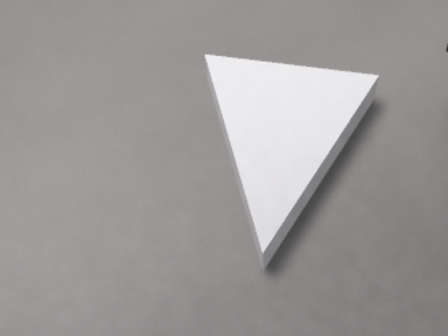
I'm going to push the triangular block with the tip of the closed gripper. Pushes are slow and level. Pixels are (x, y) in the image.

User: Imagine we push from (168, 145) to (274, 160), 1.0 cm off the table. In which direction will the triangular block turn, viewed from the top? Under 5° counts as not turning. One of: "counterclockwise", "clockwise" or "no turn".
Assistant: counterclockwise
